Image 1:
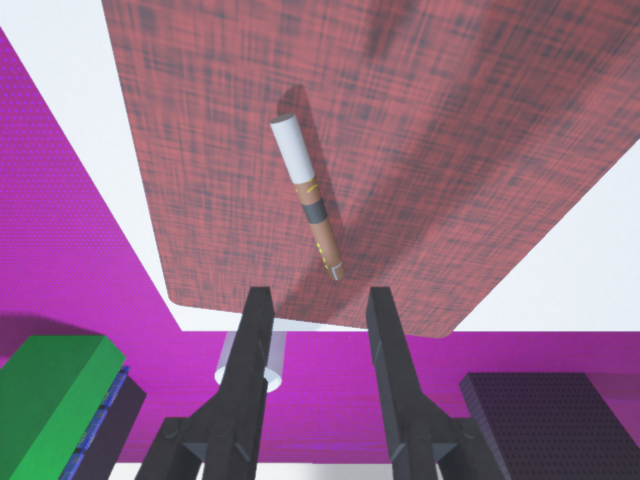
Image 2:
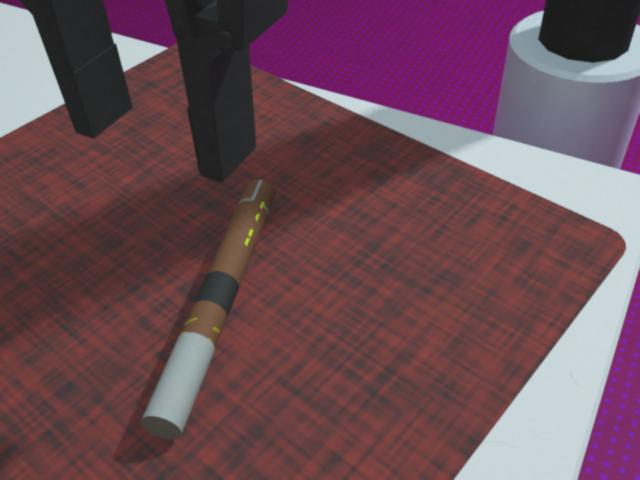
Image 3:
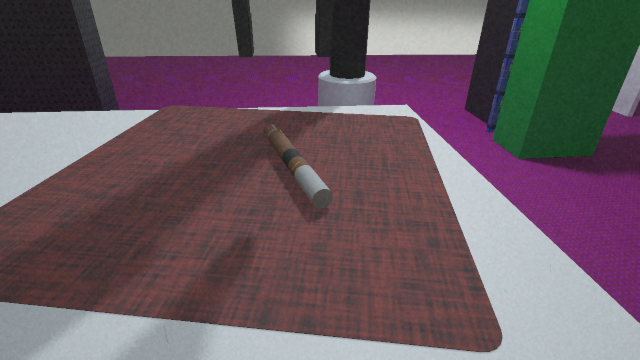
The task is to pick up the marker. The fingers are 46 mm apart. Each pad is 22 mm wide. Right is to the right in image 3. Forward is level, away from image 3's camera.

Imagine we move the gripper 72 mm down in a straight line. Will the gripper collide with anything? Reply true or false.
false
